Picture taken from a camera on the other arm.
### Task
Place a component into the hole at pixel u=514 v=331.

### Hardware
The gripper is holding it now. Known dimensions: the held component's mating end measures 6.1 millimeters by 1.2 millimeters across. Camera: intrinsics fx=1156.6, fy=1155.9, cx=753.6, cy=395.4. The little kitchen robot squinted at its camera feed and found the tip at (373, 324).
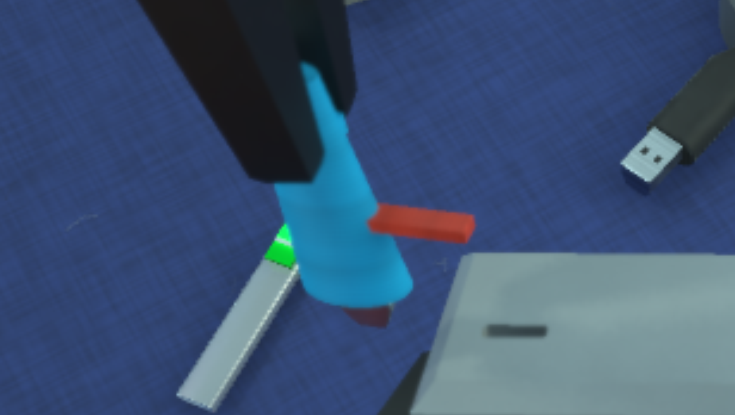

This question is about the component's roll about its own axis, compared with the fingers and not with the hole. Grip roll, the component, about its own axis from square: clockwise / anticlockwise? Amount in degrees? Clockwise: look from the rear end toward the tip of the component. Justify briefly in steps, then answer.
Across its tip, its midline runs from (359, 322) to (386, 326)
Square in the fingers, that would run from (358, 324) to (387, 324)
So it's rolled about 10° clockwise
So: clockwise, 10°
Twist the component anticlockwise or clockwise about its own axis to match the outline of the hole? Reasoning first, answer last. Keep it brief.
Across its tip, its midline runs from (359, 322) to (386, 326)
Matched to the hole, that would run from (358, 324) to (387, 324)
So it's rolled about 10° clockwise
So: anticlockwise
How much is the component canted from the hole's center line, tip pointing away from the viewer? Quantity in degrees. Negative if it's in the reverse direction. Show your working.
If it were straight, the component would be seen about 51° from end-on
It's seen about 48° from end-on
Its rear end leans 51 - 48 = 3° toward the viewer, so its tip points away from the viewer
So: 3
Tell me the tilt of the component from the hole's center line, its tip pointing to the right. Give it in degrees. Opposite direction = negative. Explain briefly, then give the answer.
Tip at (373, 324)
10 mm back along its center line: (346, 252)
If it were straight, that would be at (348, 247)
The difference has a component of 3.1 px to the left
At about 10.69 px/mm, that's 3.1 / 10.69 = 0.3 mm
Its rear end leans asin(0.3 / 10) = 2° that way, so its tip points to the right
So: 2
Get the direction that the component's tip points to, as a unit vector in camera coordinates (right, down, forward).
[0.01, 0.66, 0.75]
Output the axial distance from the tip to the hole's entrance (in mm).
2.5 mm
